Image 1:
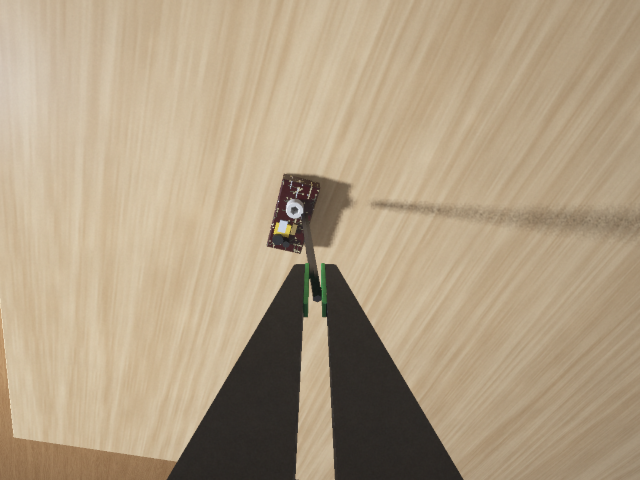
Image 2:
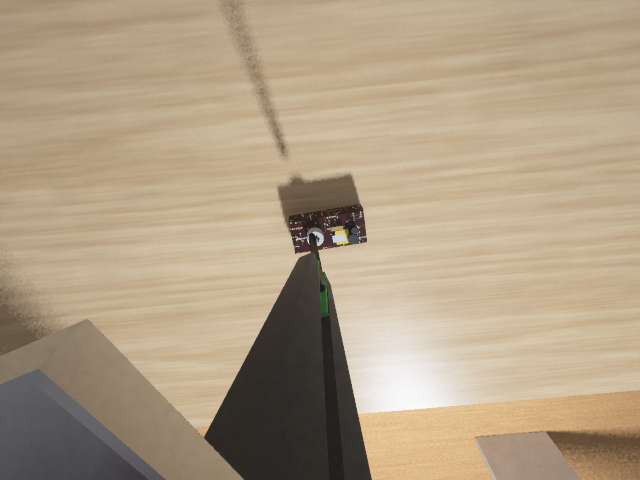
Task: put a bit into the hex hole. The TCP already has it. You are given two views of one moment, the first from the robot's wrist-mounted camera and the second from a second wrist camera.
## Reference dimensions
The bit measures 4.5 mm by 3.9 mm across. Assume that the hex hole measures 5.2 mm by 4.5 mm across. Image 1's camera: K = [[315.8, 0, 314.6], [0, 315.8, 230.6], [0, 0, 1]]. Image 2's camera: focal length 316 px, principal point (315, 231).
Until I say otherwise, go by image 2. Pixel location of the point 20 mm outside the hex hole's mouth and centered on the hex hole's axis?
(316, 252)
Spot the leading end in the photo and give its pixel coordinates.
(311, 235)
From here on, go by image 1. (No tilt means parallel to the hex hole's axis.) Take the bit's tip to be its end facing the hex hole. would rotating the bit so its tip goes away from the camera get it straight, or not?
yes
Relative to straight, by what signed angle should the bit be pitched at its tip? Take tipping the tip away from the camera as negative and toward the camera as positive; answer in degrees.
-4.2°
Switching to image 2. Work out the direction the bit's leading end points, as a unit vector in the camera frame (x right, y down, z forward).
[-0.06, -0.28, 0.96]
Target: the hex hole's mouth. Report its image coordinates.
(315, 238)
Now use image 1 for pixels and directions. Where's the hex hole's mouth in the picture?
(294, 210)
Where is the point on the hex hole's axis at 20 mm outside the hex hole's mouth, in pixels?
(294, 224)
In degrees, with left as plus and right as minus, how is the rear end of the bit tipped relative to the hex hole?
-4.1°
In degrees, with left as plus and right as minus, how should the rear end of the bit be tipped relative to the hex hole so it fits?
+4.1°
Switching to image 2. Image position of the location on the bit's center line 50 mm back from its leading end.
(317, 267)
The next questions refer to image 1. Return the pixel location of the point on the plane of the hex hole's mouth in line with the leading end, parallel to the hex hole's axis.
(304, 210)
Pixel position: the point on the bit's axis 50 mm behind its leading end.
(312, 266)
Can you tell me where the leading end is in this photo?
(304, 215)
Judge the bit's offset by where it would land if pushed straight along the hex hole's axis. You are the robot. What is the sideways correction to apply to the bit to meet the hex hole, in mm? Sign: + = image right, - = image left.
-5.7 mm
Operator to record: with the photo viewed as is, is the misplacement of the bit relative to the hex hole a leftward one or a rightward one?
Rightward
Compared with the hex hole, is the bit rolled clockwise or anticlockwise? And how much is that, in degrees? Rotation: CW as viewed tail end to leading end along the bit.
Hard to tell from this view: probably between 5.0° clockwise and 30.0° anticlockwise. I'd look again from closer, or from another side.
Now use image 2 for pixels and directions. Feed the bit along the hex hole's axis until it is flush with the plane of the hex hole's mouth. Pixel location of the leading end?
(311, 231)
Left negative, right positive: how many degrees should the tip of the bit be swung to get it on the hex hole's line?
2.5°
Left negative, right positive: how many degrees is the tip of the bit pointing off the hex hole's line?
-2.5°
